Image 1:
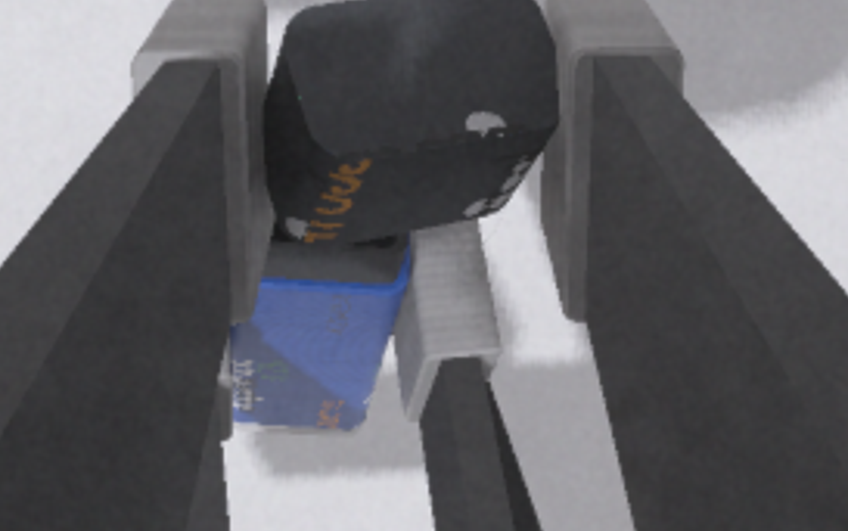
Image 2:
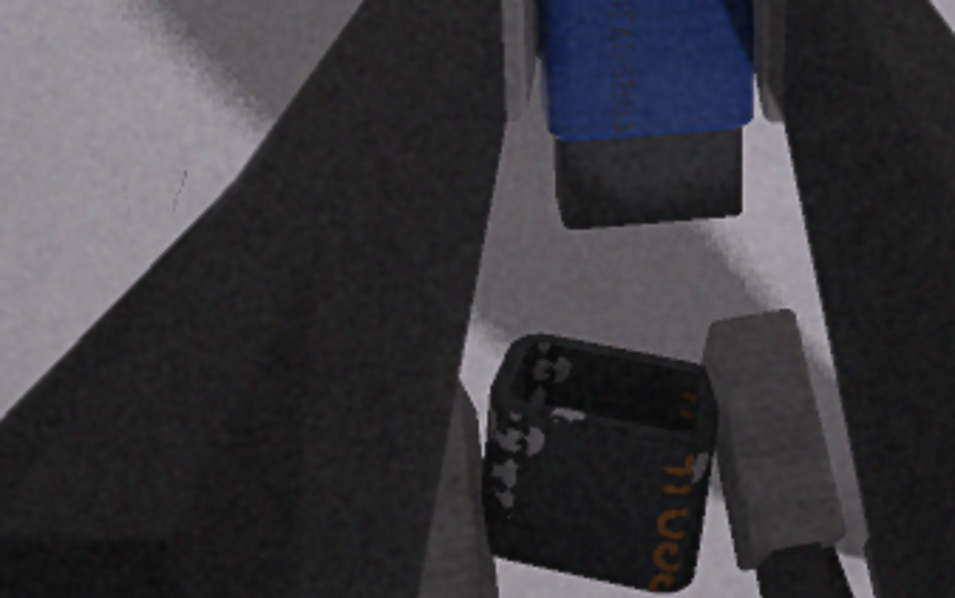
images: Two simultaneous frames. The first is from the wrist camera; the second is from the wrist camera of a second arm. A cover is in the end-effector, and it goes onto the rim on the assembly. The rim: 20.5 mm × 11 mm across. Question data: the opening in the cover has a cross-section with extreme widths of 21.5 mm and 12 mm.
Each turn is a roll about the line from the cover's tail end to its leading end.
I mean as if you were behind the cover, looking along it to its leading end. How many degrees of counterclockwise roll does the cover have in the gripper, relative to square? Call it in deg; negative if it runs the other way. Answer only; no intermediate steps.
+17
